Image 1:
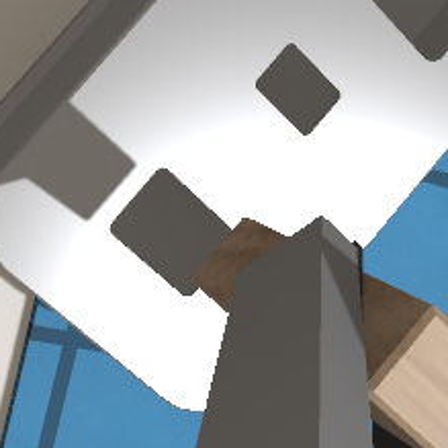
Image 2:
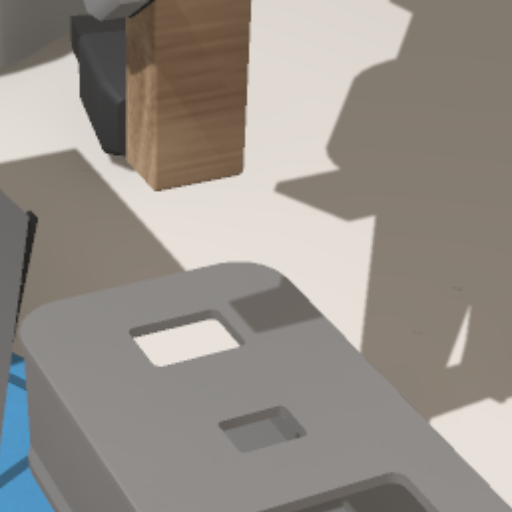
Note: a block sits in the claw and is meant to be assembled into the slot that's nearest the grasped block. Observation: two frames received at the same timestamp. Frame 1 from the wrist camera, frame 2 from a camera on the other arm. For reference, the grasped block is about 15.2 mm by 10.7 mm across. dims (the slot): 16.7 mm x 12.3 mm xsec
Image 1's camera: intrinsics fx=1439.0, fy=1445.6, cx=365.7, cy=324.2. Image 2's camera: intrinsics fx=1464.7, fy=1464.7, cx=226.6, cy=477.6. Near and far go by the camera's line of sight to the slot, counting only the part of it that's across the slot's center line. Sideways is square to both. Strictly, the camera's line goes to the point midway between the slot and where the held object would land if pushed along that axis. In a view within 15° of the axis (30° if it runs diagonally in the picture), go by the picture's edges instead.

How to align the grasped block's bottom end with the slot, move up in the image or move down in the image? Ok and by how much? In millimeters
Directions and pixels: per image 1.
0 mm
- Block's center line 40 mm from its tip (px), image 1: (400, 367)
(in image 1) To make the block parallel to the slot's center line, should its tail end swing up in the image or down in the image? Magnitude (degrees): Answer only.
Down, 1°
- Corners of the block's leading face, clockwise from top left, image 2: (131, 164), (212, 149), (238, 175), (156, 191)
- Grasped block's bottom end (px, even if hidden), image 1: (256, 283)
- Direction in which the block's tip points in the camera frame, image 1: [-0.43, -0.24, 0.87]
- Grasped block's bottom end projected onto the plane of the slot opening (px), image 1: (179, 236)
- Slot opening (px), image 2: (186, 337)
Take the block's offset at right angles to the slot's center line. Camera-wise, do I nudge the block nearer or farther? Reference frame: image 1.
nearer
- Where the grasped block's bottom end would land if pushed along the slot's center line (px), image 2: (183, 338)
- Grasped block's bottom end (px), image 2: (184, 169)
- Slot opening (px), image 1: (175, 233)
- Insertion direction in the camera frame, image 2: [-0.03, 0.78, 0.63]
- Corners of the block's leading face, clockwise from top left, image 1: (243, 220), (316, 288), (270, 344), (194, 278)
